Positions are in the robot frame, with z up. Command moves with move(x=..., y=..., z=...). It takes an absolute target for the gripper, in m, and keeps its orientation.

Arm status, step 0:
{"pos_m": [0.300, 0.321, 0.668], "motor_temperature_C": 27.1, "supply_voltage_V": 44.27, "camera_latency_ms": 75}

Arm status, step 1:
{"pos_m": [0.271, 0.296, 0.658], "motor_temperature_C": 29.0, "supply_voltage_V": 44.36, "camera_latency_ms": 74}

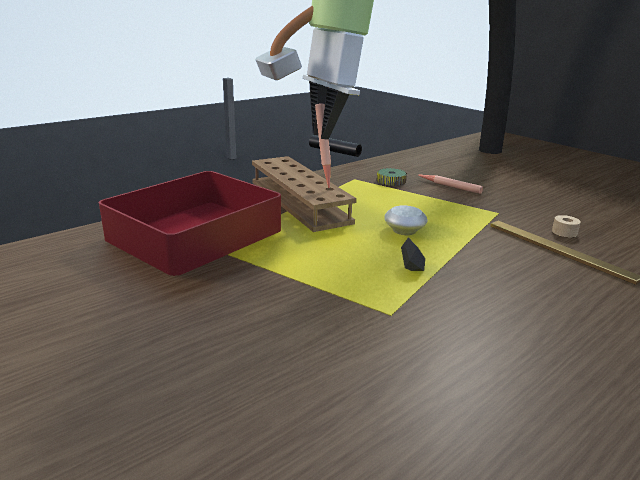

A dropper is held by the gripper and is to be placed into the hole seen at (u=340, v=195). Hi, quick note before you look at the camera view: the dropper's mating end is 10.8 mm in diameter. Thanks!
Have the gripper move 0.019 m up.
move(x=0.271, y=0.296, z=0.677)

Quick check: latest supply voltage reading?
44.36 V

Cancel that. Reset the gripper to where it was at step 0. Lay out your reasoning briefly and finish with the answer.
Now at [0.271, 0.296, 0.658]
Move by [0.029, 0.025, 0.010]
x: 0.271 + 0.029 = 0.300
y: 0.296 + 0.025 = 0.321
z: 0.658 + 0.010 = 0.668
Answer: move(x=0.300, y=0.321, z=0.668)
